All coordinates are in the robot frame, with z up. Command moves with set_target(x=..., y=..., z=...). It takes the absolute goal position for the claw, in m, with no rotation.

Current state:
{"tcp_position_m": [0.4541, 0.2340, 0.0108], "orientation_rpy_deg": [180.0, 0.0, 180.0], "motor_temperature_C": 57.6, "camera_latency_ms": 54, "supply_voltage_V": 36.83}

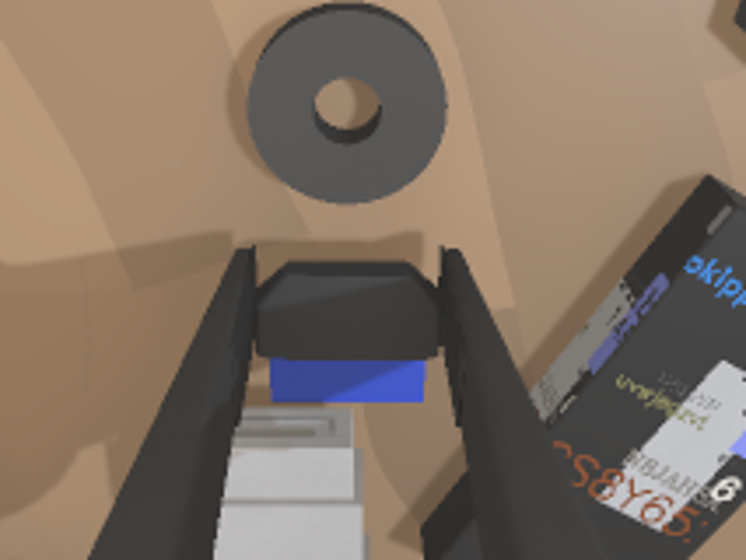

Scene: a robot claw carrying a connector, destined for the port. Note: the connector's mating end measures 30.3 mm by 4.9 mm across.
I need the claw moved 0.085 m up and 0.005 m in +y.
set_target(x=0.4541, y=0.2390, z=0.0958)
